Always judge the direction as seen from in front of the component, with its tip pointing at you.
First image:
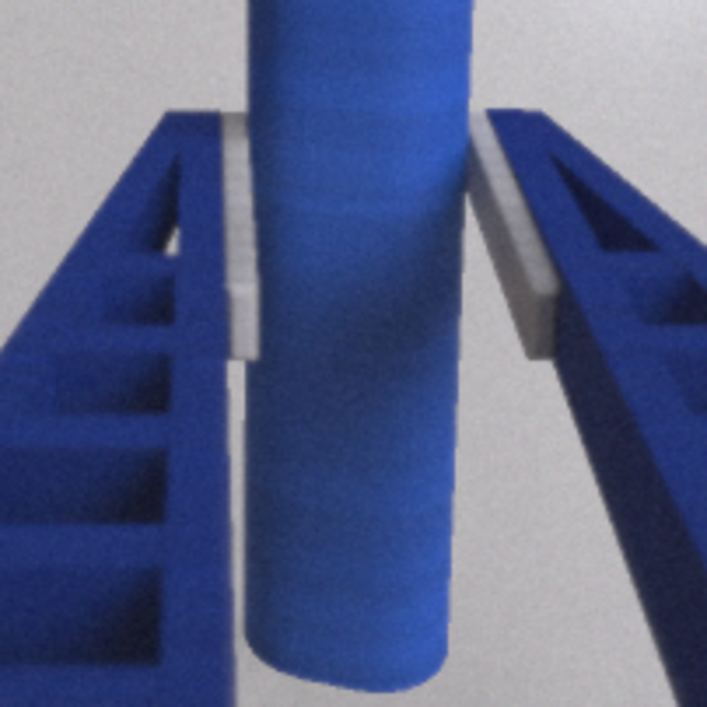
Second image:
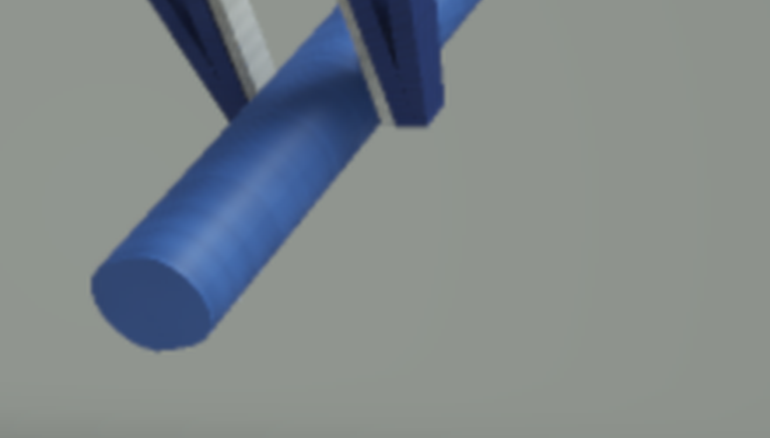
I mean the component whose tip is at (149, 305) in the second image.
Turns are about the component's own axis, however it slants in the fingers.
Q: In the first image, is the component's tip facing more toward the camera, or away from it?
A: Away

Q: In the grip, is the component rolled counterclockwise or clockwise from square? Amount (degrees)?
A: 15.8° counterclockwise
